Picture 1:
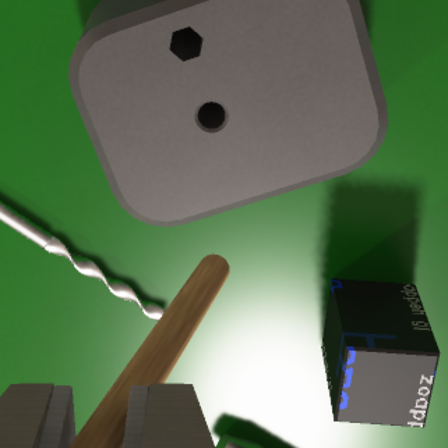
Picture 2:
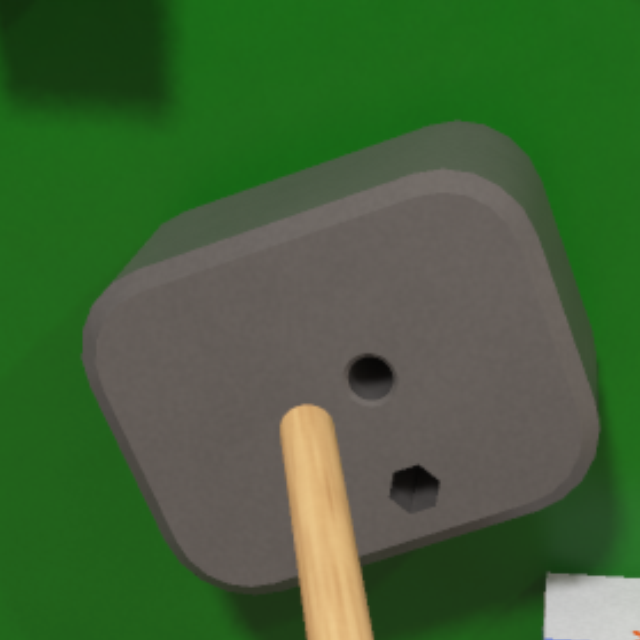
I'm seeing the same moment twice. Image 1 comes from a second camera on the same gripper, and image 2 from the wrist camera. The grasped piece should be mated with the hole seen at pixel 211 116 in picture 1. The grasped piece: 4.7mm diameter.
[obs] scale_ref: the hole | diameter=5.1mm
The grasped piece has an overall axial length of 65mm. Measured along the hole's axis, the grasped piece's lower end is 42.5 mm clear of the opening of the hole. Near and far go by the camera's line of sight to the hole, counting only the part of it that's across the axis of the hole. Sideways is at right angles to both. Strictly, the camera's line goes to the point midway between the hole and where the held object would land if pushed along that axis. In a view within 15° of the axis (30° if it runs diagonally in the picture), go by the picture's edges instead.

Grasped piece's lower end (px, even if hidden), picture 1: [215, 268]
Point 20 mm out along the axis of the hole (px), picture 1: [211, 154]
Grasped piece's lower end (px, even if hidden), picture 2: [306, 426]
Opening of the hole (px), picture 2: [370, 380]
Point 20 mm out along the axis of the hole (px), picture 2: [350, 443]
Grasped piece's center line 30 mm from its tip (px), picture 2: [336, 615]
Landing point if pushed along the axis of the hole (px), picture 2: [358, 292]
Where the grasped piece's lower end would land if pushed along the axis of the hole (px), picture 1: [215, 168]
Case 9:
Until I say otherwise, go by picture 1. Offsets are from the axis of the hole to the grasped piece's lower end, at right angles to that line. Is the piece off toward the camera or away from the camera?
away from the camera
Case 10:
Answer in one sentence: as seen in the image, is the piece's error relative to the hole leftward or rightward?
Its error is rightward.
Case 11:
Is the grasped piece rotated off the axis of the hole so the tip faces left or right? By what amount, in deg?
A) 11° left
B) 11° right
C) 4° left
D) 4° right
B
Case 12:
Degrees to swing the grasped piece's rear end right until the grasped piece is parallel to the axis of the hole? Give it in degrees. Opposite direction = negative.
11
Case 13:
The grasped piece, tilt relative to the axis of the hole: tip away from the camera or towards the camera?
Away
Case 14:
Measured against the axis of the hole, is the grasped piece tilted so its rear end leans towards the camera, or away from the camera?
Towards
